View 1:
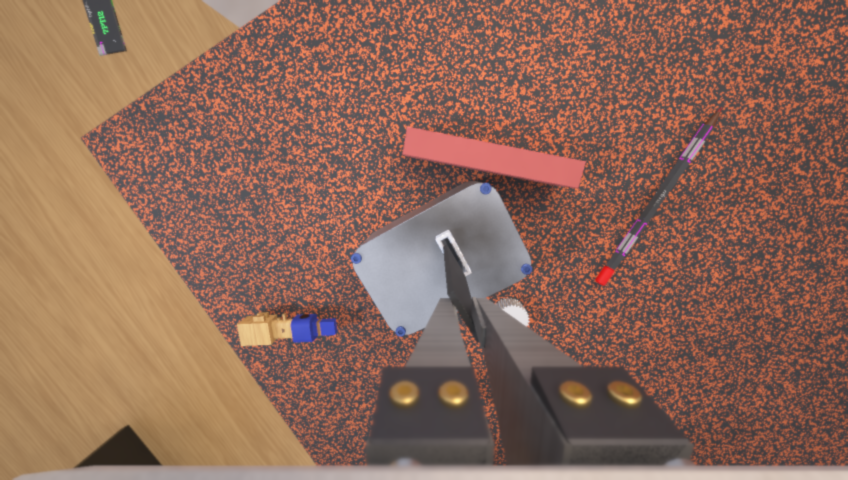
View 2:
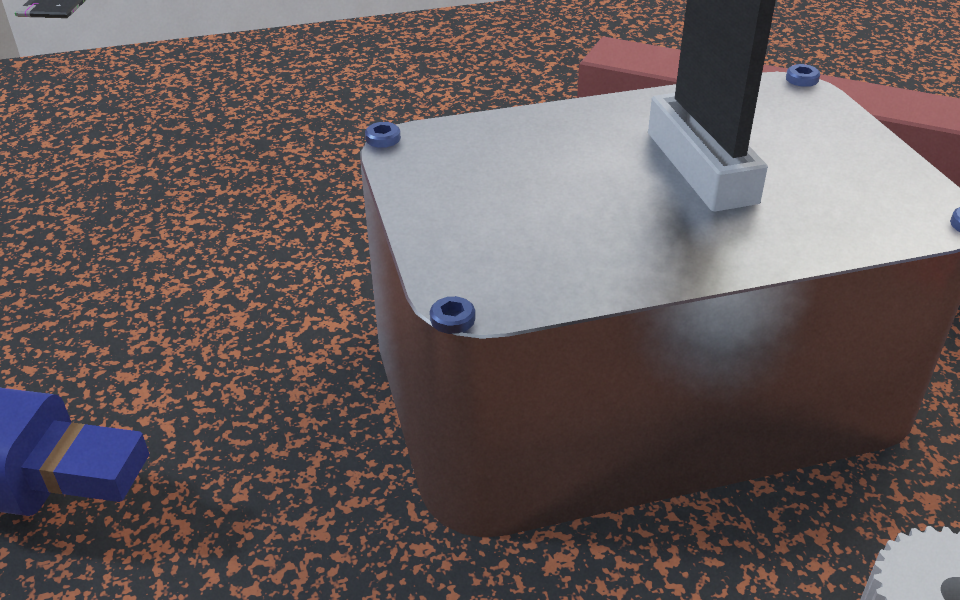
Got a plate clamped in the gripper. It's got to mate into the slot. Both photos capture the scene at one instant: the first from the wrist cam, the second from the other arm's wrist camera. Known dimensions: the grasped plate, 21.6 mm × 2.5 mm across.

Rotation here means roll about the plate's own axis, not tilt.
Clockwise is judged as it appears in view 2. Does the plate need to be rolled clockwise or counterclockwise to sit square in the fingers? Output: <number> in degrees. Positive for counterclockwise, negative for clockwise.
-30.8
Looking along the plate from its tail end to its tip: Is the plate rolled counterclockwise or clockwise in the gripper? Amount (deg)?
30.8° counterclockwise
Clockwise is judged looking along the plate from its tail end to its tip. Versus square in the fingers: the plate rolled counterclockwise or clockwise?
Counterclockwise
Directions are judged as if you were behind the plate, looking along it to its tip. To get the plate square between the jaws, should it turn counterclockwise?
No
